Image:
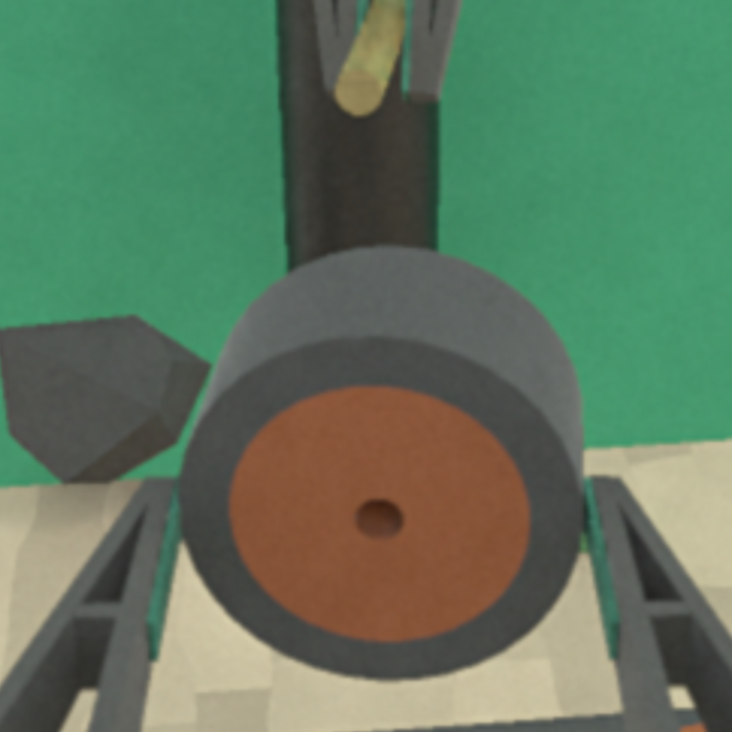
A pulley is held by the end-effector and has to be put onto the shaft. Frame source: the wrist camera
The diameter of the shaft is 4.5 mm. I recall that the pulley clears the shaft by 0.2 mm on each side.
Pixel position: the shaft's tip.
(358, 92)
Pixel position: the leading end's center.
(397, 414)
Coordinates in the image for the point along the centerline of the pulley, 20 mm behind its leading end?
(379, 516)
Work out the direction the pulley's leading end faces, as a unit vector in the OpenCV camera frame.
[0.06, -0.54, 0.84]
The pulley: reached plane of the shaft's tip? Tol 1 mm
Yes
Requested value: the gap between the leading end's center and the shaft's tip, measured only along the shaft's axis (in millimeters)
0.9 mm
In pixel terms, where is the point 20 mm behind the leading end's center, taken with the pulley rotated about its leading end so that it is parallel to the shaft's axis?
(377, 509)
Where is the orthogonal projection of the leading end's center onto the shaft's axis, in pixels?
(357, 94)
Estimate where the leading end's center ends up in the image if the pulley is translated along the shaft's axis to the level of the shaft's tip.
(398, 411)
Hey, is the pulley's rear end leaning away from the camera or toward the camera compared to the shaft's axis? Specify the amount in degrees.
Away, 1.9°
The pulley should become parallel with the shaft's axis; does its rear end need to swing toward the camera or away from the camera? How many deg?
Toward, 1.9°
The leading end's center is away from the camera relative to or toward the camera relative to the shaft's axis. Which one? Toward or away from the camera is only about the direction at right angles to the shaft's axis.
Away
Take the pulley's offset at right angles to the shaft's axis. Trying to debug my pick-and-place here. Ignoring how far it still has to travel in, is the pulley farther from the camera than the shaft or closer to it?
Farther
